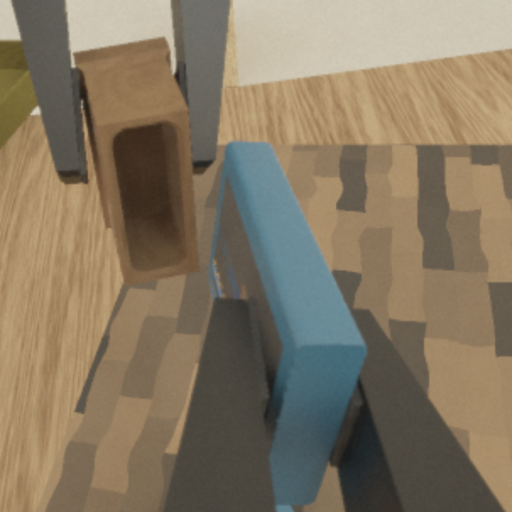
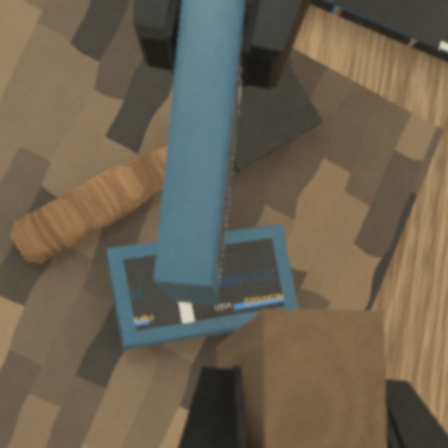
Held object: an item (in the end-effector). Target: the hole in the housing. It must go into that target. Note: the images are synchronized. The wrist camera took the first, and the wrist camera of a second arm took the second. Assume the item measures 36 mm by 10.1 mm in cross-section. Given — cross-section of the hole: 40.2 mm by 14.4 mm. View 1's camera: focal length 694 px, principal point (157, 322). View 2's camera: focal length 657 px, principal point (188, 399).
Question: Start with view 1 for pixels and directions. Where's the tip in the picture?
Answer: (237, 216)
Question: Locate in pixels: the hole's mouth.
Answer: (153, 206)
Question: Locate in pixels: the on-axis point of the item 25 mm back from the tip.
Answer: (257, 279)
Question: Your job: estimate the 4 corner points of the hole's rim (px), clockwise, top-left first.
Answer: (110, 134), (177, 122), (188, 265), (133, 276)
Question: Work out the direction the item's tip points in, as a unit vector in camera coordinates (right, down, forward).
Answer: [-0.07, -0.62, 0.78]
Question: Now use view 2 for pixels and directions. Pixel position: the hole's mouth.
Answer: (285, 331)
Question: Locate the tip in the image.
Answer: (189, 295)
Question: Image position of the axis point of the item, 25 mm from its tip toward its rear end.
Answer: (203, 161)
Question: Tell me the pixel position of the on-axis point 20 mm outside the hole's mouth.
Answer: (284, 227)
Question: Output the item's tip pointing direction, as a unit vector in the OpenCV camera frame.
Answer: [-0.11, 0.99, 0.06]
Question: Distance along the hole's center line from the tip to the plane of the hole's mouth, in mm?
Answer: 7 mm
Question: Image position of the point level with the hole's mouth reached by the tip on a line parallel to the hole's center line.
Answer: (190, 331)
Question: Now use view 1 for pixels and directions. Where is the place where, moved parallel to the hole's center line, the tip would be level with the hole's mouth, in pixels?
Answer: (229, 198)
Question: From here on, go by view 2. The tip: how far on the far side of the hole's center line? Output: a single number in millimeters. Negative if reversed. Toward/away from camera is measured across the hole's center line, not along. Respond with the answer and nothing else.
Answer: -2
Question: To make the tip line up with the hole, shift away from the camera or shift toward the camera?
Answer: away
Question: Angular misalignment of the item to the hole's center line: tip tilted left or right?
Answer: left
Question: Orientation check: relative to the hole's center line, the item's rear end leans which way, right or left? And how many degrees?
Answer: right, 7°
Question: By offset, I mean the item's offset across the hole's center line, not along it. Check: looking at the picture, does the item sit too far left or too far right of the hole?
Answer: Too far left
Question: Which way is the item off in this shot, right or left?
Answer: It's off to the left.
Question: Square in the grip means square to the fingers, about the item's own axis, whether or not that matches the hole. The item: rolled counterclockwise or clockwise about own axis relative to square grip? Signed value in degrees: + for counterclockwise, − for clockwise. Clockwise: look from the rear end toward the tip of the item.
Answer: 0
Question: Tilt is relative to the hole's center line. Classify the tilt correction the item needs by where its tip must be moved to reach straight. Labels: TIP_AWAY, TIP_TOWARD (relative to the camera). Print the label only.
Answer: TIP_TOWARD
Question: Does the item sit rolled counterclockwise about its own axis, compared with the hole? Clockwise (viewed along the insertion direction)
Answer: no
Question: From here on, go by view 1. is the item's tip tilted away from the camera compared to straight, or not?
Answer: yes
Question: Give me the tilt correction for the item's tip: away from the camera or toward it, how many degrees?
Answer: Toward the camera, 8°
